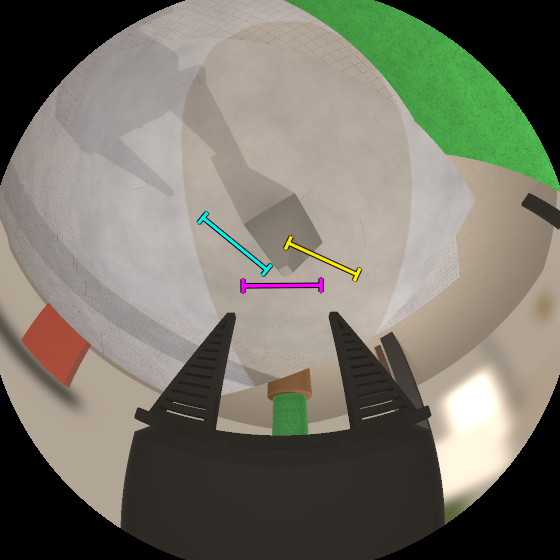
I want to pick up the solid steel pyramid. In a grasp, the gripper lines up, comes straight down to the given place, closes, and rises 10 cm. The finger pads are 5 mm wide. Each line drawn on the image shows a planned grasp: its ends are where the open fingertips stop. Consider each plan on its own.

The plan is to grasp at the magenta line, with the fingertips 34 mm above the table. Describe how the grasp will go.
The fingers miss it, and close on air.

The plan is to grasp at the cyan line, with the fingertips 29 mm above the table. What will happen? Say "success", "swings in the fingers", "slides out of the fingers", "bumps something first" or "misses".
misses
